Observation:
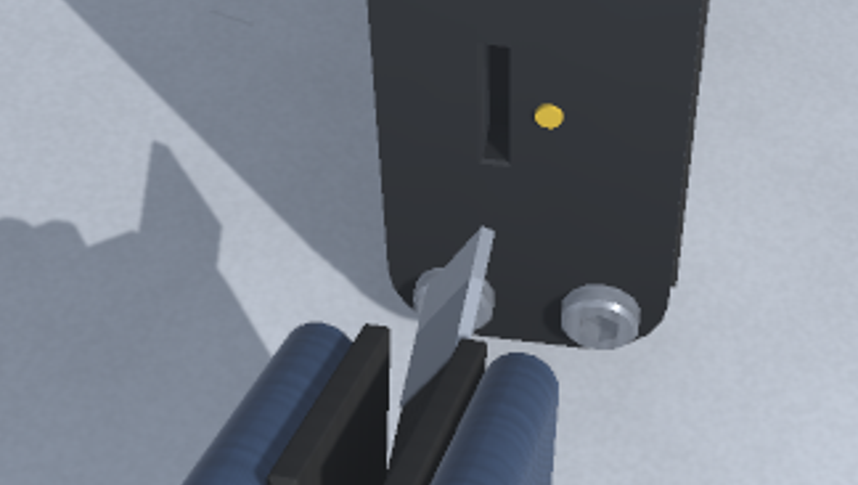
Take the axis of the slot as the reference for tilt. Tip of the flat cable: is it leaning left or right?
Right.

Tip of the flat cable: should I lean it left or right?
Left.

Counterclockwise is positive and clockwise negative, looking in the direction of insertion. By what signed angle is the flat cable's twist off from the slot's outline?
-24°

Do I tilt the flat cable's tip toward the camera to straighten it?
No.

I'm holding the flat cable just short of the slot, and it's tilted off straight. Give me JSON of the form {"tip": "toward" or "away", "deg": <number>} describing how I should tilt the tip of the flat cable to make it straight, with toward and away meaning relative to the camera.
{"tip": "away", "deg": 10}

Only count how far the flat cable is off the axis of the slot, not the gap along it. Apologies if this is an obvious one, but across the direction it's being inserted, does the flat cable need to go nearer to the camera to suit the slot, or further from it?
nearer

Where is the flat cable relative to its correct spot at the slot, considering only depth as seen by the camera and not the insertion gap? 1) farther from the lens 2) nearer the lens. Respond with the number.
1

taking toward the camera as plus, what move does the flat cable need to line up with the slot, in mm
+3 mm
